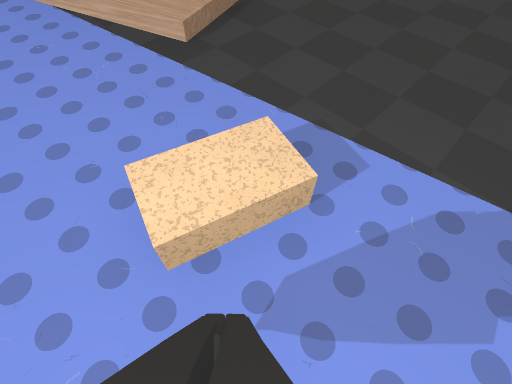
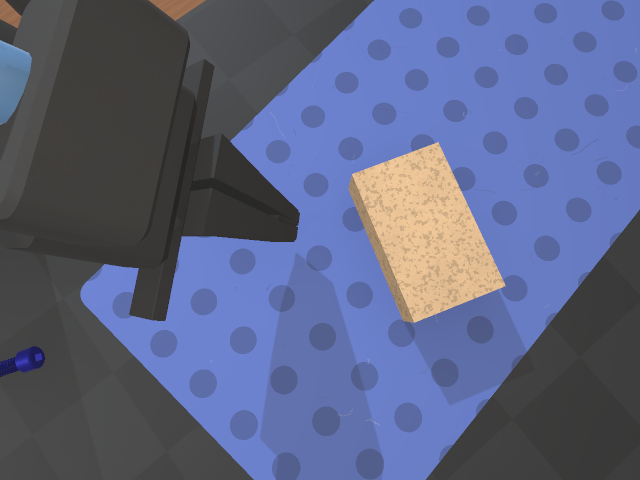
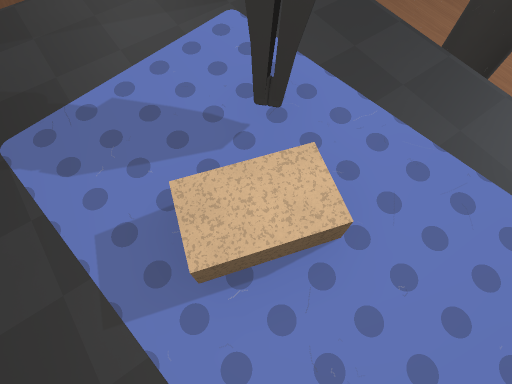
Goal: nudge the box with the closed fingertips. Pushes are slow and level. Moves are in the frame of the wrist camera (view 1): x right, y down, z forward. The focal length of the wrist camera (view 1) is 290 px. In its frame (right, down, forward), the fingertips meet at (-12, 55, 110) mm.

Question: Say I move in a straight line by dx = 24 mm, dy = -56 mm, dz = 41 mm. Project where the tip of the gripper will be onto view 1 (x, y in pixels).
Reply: (279, 189)

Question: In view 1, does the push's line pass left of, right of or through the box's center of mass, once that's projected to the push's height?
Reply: Right of it

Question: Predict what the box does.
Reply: It slides, and turns counterclockwise by about 20° (seen from above).

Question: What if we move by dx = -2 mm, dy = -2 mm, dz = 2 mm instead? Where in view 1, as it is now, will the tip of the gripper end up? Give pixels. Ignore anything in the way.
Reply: (219, 328)
